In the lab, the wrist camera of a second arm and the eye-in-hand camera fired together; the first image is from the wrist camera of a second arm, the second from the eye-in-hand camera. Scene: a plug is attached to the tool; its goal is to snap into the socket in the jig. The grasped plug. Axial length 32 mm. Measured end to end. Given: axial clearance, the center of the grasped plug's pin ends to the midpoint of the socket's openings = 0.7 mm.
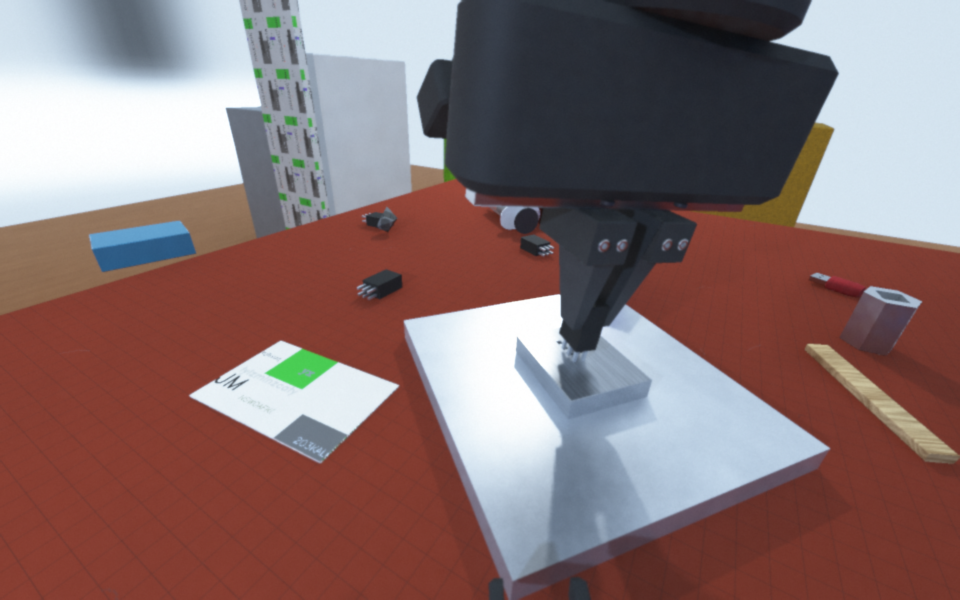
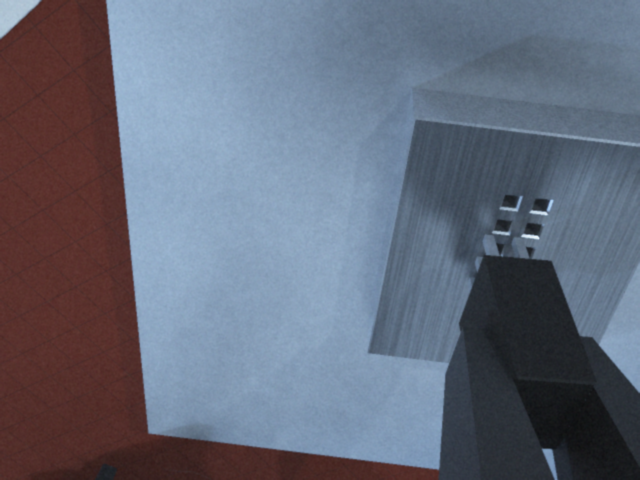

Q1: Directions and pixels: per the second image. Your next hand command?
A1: Swing the plug's rear end 3° left and 5° to the near side, pivoting on its tip. Move the plug 5 mm right and 5 mm to the near side. Then guide it straight in.
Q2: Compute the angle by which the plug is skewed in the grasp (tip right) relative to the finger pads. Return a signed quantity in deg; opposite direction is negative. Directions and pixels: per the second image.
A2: 0
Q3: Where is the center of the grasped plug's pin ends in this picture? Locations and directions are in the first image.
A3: (572, 354)
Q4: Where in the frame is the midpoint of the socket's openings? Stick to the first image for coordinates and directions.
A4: (569, 346)
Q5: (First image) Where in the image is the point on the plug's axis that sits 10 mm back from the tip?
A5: (577, 337)
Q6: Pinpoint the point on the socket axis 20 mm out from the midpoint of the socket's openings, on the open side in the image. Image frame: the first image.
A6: (574, 313)
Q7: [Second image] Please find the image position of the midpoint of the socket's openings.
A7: (517, 228)
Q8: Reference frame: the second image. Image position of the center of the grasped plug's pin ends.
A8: (494, 261)
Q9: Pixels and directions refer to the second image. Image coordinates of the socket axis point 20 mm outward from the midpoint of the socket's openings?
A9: (537, 310)
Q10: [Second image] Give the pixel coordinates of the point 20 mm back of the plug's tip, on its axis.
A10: (519, 349)
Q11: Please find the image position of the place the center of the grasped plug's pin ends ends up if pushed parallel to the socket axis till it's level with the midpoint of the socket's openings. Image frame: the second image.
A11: (493, 258)
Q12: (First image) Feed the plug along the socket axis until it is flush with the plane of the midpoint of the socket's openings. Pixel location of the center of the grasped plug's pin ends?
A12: (572, 355)
